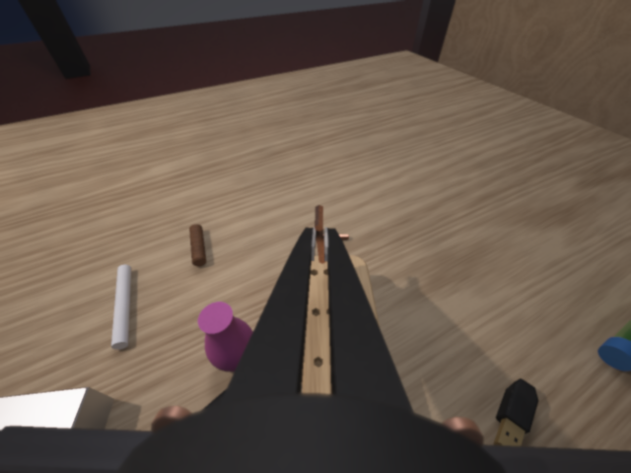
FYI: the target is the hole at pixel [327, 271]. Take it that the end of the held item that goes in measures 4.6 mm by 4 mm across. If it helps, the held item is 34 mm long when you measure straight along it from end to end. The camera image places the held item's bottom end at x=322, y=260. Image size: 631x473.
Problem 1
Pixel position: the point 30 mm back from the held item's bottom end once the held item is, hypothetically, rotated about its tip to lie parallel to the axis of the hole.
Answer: x=323, y=224

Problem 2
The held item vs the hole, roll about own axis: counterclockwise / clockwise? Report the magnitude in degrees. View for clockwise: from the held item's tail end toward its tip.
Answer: Hard to tell from this view: probably between 16° clockwise and 20° counterclockwise. I'd look again from closer, or from another side.

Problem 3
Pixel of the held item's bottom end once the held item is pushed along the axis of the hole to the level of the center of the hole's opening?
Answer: x=322, y=270

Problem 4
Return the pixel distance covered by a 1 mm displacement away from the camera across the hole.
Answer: 1.4

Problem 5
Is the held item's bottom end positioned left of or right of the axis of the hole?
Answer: Left

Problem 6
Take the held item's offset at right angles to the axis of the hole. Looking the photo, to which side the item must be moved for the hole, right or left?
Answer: Right

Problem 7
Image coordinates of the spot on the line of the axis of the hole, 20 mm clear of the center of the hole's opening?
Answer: x=328, y=250

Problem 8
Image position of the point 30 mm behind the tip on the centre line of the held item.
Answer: x=319, y=226

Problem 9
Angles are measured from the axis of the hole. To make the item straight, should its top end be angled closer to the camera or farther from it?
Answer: It should be angled farther from the camera.

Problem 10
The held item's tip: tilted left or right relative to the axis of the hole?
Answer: Right

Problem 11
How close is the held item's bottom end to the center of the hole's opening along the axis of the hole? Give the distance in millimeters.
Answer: 9.1 mm

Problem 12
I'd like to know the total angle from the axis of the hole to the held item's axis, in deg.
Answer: 5°
